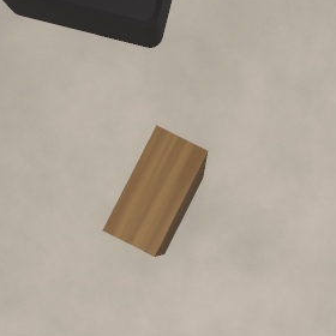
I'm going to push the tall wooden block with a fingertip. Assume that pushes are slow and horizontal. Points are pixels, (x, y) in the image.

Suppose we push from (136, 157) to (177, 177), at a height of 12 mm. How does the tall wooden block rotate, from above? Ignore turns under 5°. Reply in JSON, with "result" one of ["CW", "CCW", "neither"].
{"result": "CW"}
